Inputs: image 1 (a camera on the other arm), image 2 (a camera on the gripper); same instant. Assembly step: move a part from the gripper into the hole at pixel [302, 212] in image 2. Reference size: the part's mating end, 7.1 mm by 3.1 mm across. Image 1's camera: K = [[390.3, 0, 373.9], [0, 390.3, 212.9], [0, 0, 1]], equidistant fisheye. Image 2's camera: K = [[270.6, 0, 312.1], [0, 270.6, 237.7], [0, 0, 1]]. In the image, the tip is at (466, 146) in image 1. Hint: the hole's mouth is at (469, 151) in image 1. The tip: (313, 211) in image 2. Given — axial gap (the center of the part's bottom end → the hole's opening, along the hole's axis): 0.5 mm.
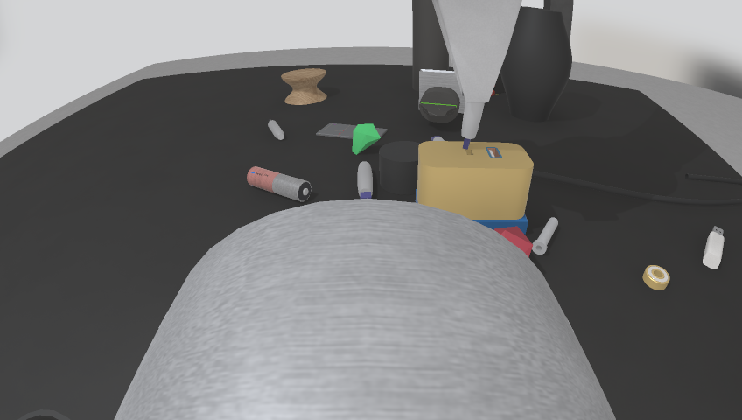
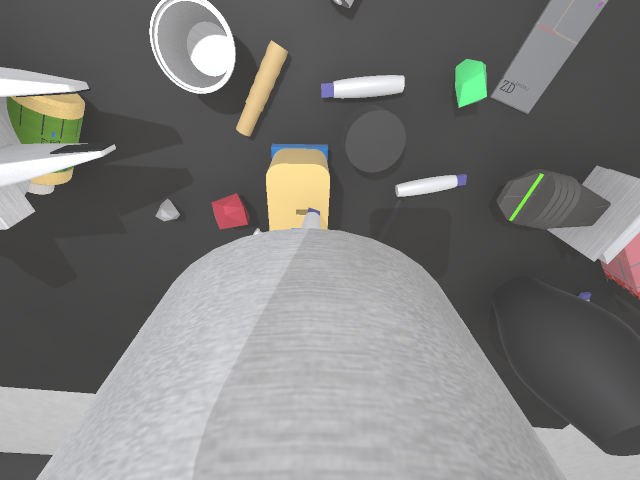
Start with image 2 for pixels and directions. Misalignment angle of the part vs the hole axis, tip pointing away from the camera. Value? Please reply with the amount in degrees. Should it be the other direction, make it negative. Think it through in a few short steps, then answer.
If it were straight, the part would be seen about 26° from end-on
It's seen about 32° from end-on
Its rear end leans 32 - 26 = 6° away from the camera, so its tip points towards the camera
=> -6
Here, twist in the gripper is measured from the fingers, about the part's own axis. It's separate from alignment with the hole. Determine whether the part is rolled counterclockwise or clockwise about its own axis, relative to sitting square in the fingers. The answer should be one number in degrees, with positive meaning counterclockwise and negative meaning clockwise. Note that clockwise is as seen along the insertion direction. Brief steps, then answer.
Across its tip, its midline runs from (307, 209) to (319, 213)
Square in the fingers, that would run from (307, 210) to (319, 211)
So it's rolled about 18° clockwise
=> -18
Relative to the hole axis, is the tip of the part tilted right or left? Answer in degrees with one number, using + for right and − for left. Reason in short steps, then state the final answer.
Tip at (313, 211)
10 mm back along its center line: (312, 220)
If it were straight, that would be at (313, 219)
The difference has a component of 1.8 px left
At about 1.8 px/mm, that's 1.8 / 1.8 = 1.0 mm
Its rear end leans asin(1.0 / 10) = 6° that way, so its tip points right
=> 6
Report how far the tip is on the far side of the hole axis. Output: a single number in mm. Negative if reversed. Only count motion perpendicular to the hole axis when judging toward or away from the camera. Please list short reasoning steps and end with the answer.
Image 2: tip at (313, 211), hole at (302, 212)
Image 1: tip at (466, 146), hole at (469, 151)
Let g be the gap along the axis, d the offset away from image 2's camera, and s the offset to the right in image 2
s ≈ 6.4 mm
In image 2 it looks -1.0 mm out along the axis: 0.45 g + 0.89 d - 0.04 s = -1.0
In image 1 it looks 2.9 mm out along the axis: 0.91 g + 0.08 d + 0.4 s = 2.9
Solving: g = 0.5 mm, d = -1.1 mm
=> -1.1
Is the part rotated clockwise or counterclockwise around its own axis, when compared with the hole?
clockwise
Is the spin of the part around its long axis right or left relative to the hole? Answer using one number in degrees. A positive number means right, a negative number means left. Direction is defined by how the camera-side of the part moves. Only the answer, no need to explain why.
18
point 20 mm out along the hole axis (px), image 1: (472, 118)
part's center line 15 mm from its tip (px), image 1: (470, 123)
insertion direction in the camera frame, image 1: [0.03, 0.83, 0.55]
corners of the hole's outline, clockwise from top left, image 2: (296, 209), (309, 209), (309, 215), (296, 214)
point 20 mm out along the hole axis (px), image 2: (302, 229)
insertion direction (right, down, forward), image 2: [-0.01, -0.53, 0.85]
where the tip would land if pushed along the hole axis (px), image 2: (313, 210)
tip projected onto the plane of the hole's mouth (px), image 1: (465, 147)
